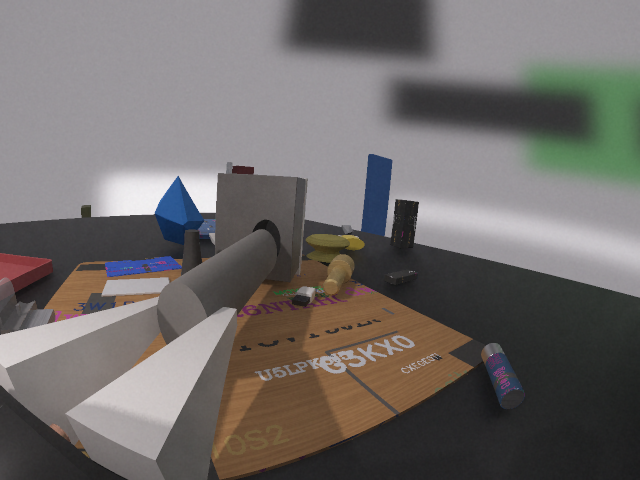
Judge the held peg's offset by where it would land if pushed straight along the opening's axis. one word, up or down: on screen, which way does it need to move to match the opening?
up
